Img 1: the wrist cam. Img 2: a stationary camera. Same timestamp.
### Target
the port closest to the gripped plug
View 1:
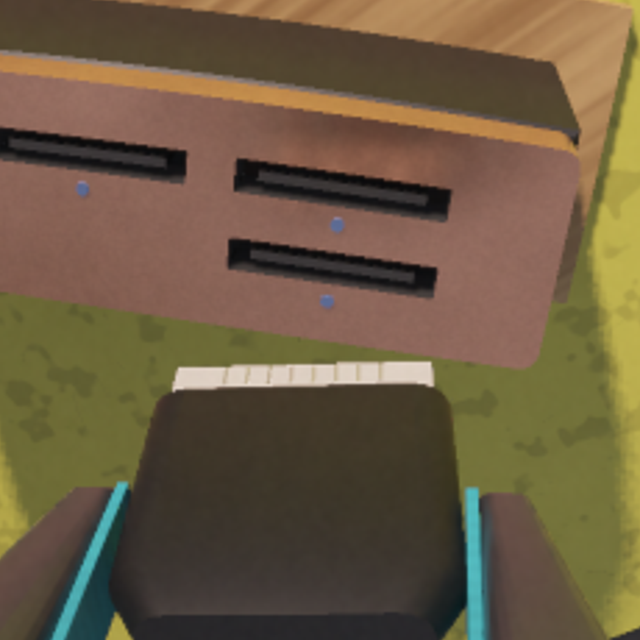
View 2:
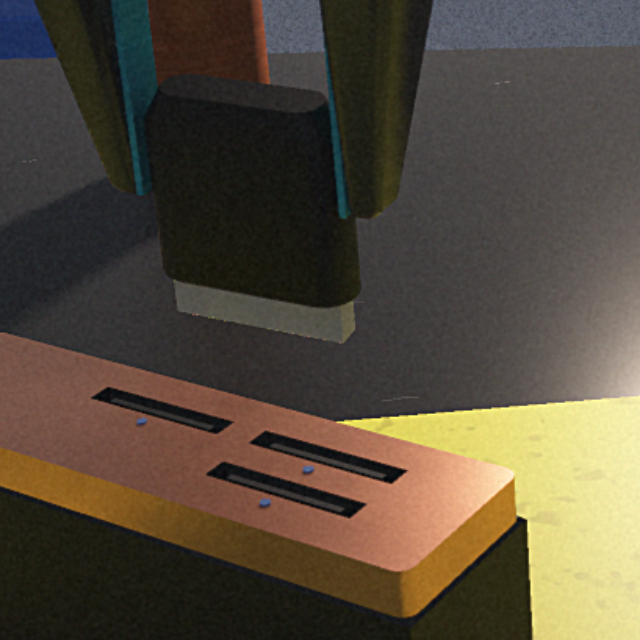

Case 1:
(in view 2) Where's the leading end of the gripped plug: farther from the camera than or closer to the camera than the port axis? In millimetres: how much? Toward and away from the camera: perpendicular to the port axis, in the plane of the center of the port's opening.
Closer, 0.1 mm
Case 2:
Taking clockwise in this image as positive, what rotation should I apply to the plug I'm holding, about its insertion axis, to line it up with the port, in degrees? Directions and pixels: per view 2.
+9.4°
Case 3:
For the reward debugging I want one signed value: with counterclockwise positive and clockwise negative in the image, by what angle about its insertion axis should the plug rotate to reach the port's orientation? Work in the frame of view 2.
-9.4°
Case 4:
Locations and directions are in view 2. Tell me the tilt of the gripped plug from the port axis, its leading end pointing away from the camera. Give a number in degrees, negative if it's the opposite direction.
+6.2
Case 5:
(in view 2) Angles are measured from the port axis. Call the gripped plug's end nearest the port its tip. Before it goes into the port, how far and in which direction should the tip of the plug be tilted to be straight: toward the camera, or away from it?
6.2° toward the camera
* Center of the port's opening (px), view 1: x=331, y=268
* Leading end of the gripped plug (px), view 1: x=304, y=379
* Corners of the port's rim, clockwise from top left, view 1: x=229, y=236, x=438, y=267, x=433, y=299, x=226, y=269
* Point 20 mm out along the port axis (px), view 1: x=316, y=330
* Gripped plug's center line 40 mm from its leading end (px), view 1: x=284, y=626
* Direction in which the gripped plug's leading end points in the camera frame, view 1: [-0.06, -0.53, 0.84]
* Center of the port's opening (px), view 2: x=284, y=489
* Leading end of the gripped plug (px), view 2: x=265, y=320
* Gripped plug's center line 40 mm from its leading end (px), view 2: x=242, y=105
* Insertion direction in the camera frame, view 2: [0.08, 0.91, 0.41]
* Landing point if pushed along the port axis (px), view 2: x=284, y=489
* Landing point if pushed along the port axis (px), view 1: x=331, y=268
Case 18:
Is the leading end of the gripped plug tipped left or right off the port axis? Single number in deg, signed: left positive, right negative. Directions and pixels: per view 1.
+4.6
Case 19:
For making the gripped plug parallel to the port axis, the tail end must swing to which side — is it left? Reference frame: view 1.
Yes
